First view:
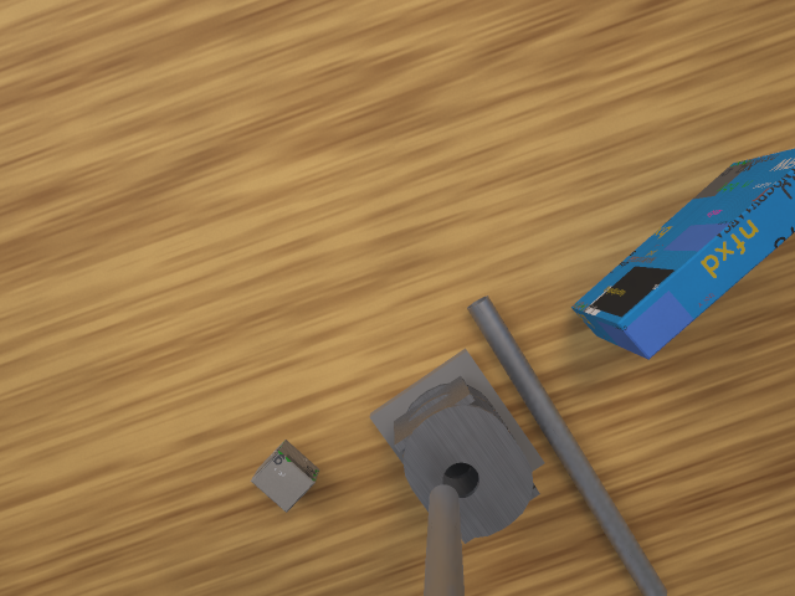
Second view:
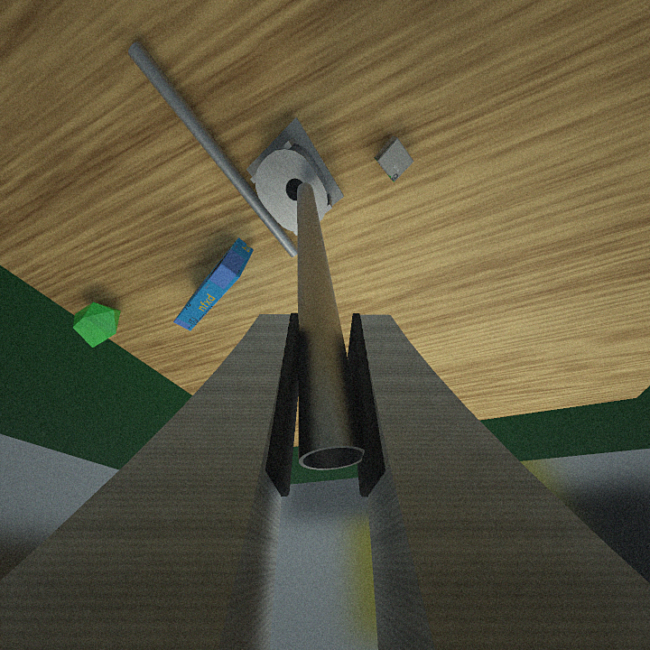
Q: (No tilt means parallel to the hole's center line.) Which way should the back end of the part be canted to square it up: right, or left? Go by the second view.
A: It should be canted left.

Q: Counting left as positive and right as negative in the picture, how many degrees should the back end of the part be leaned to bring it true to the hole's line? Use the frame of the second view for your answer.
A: 5.1°

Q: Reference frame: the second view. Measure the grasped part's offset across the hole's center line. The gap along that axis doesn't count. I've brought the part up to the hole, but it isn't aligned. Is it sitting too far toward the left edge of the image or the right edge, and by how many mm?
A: The right edge, 6.9 mm

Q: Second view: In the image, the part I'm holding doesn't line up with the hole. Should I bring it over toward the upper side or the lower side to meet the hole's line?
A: lower

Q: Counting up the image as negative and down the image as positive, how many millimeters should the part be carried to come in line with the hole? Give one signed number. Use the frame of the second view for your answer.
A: +1.6 mm
